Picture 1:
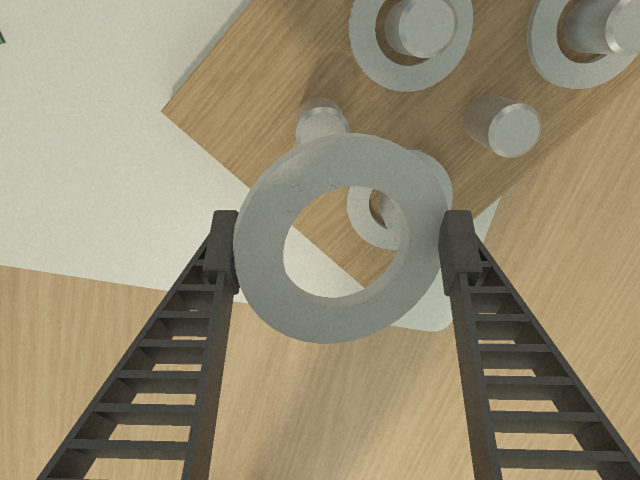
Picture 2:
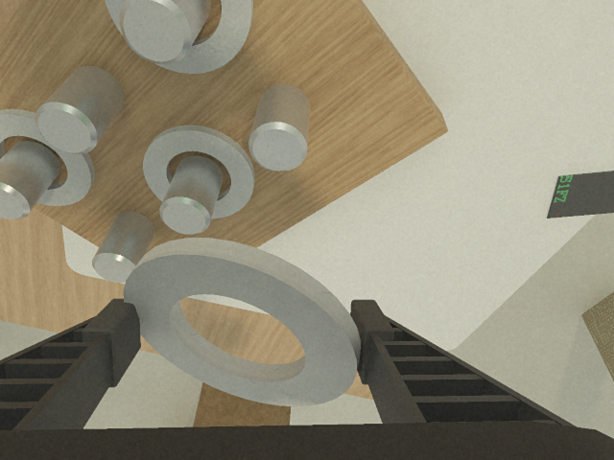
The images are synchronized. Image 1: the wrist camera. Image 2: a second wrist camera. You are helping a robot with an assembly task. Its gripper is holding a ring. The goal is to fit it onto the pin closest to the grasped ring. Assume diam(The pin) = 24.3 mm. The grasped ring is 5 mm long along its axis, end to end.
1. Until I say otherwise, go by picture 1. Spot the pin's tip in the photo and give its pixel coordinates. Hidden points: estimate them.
[323, 135]
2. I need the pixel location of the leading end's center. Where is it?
[342, 241]
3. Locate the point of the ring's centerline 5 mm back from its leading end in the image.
[348, 249]
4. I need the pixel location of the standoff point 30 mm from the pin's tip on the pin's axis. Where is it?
[327, 152]
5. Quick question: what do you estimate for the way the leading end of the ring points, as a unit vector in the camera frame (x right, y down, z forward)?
[-0.27, -0.40, 0.88]
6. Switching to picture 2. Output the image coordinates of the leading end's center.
[244, 324]
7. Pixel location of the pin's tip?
[277, 150]
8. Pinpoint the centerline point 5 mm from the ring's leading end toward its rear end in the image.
[236, 341]
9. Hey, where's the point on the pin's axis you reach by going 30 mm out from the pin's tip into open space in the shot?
[269, 197]
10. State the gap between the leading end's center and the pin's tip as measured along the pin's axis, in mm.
90.6 mm
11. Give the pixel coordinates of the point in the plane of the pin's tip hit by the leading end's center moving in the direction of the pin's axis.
[277, 130]
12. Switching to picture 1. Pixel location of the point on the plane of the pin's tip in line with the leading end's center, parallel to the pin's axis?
[323, 157]
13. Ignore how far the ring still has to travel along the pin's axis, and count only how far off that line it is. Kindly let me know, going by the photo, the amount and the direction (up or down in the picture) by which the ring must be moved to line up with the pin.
Up, 9.7 mm
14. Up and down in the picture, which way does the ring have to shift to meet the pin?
Up
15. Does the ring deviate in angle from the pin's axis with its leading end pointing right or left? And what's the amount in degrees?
Left, 13°
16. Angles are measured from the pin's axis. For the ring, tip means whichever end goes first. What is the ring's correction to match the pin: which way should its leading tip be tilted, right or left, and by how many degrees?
Right, 13 degrees
